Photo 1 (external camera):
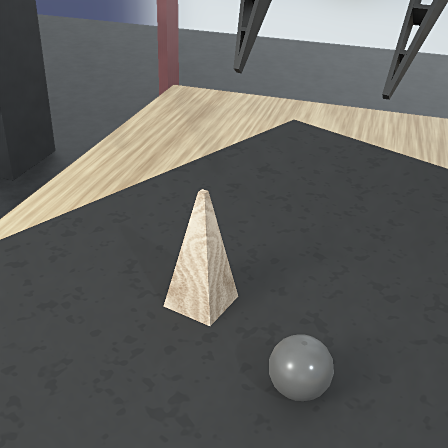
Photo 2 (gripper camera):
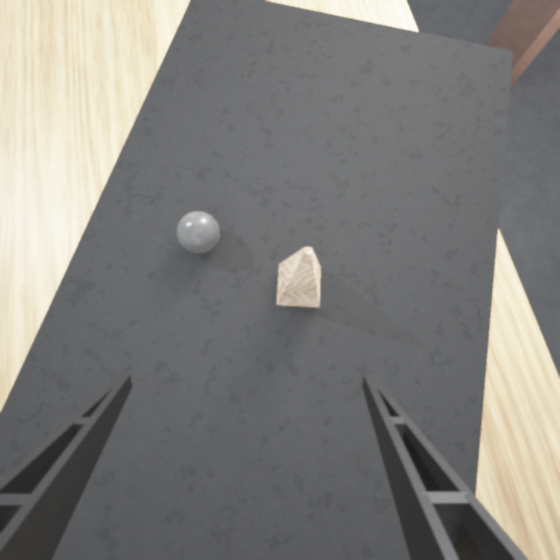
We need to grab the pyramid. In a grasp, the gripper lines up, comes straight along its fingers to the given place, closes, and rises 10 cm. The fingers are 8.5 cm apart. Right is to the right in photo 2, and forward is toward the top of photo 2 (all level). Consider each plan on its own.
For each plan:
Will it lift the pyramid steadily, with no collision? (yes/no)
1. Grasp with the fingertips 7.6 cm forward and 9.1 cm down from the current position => yes
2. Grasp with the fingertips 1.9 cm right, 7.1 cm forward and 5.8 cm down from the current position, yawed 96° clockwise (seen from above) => no
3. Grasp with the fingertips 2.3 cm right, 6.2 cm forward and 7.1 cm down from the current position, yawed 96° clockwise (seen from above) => yes
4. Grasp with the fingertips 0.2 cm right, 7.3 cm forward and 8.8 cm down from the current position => yes
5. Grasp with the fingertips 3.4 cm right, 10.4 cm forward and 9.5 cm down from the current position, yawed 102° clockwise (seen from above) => no
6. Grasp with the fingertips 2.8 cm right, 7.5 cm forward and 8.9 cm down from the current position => yes
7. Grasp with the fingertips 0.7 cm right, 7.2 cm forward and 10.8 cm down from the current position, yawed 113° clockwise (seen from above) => no
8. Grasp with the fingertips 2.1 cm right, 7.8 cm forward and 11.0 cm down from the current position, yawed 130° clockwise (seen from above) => no
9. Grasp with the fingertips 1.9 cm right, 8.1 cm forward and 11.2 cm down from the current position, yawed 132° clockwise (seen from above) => no
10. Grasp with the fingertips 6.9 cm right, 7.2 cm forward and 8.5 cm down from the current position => no
